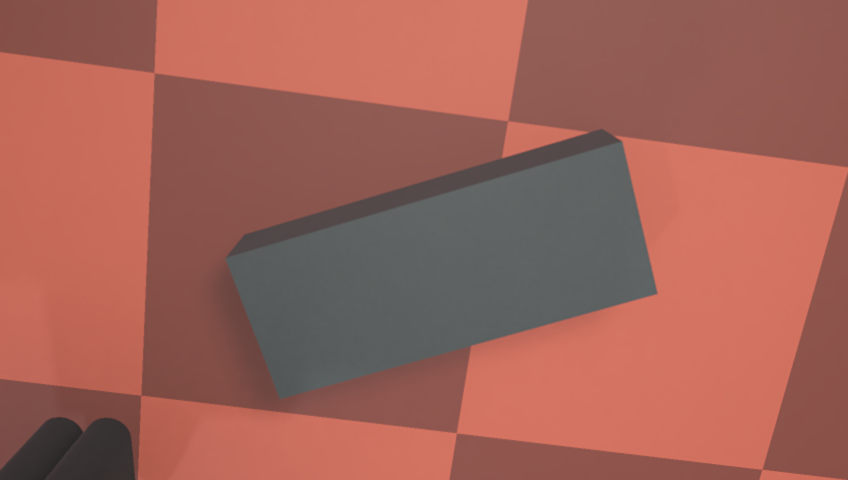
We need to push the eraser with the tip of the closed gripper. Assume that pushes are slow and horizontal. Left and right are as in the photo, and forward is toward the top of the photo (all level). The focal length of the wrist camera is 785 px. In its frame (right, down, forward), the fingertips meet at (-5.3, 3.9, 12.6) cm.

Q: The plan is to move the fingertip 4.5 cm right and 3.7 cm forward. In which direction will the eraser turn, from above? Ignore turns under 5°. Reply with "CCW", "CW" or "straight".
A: CW
